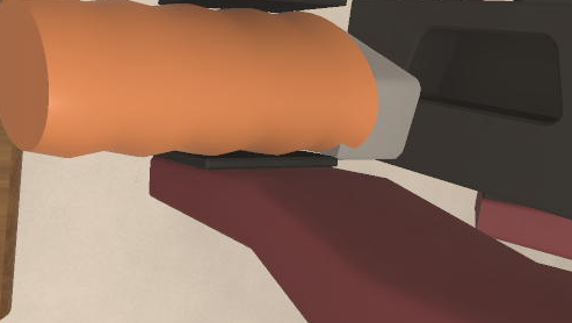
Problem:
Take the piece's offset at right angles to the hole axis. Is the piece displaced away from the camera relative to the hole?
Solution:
Yes
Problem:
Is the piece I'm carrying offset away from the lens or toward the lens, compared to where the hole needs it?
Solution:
It's offset away from the lens.
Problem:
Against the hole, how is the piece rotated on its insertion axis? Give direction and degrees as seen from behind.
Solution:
Clockwise 22.2°
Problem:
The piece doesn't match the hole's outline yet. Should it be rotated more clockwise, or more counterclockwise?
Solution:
It should be rotated more counterclockwise.
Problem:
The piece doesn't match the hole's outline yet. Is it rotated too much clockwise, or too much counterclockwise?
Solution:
It's rotated too much clockwise.
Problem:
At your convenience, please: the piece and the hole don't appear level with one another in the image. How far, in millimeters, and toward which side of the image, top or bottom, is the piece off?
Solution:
Toward the bottom, 2.7 mm
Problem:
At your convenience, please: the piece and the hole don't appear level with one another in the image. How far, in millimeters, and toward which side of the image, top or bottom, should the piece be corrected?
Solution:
Toward the top, 2.7 mm
